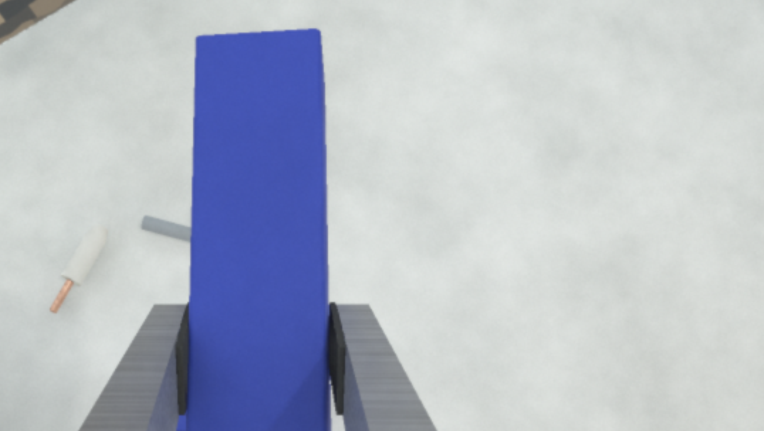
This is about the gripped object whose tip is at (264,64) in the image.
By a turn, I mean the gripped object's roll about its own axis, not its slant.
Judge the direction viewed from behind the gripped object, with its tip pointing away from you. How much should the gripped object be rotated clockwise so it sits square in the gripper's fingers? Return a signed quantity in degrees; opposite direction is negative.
6
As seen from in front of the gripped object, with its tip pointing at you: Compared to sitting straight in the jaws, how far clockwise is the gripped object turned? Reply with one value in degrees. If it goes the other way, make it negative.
6
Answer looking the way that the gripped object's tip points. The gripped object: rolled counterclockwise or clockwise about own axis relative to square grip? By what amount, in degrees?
6° counterclockwise
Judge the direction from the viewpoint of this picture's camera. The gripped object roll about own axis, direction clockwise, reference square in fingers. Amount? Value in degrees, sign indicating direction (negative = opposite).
-6
